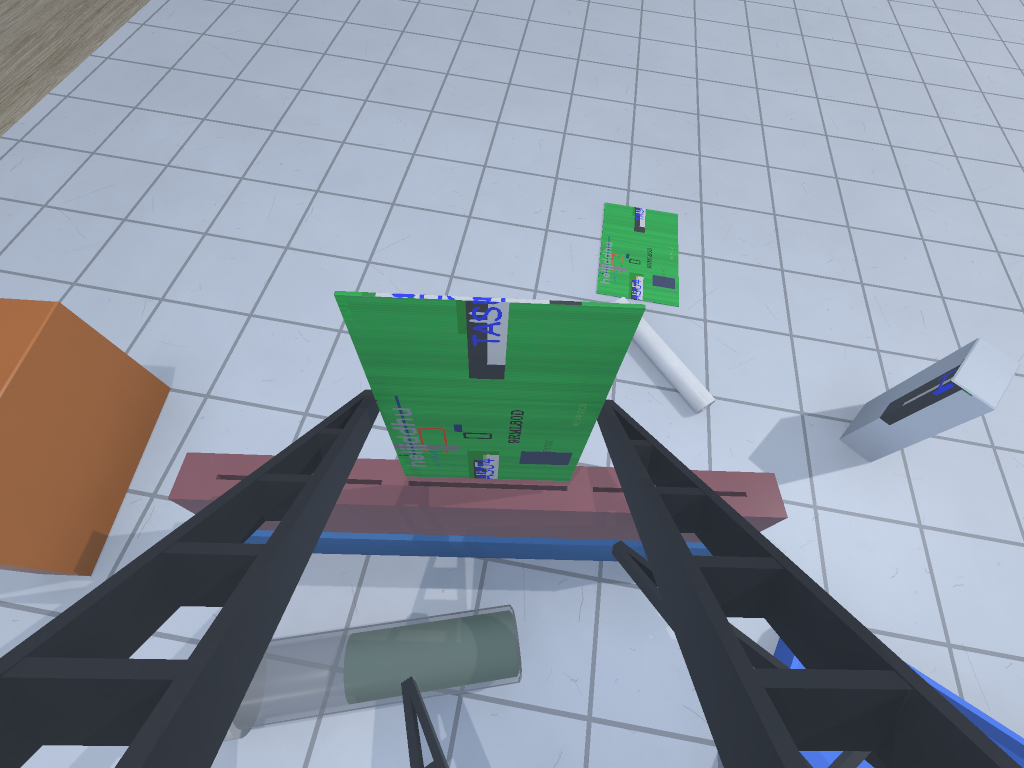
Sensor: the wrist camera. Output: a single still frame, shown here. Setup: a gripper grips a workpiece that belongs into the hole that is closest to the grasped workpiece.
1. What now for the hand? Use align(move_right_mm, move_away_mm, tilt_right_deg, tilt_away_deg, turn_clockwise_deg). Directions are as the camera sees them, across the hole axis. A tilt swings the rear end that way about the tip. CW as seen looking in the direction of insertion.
align(0.2, 0.0, 1, 0, 0)

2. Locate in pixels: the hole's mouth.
(488, 485)

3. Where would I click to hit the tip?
(488, 477)

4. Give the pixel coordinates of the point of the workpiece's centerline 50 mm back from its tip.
(489, 402)

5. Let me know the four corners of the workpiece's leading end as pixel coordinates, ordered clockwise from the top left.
(410, 474), (565, 478), (565, 481), (409, 476)

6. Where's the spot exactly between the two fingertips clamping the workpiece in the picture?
(489, 405)

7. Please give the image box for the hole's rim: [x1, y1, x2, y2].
[409, 481, 565, 490]

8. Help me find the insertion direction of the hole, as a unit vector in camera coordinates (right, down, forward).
[-0.06, 0.53, 0.85]

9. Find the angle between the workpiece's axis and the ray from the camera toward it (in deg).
21°

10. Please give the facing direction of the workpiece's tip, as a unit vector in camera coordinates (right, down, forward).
[-0.05, 0.53, 0.85]

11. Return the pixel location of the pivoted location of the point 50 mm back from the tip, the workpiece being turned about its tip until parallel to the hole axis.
(492, 402)

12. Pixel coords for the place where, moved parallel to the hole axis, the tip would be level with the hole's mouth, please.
(487, 486)
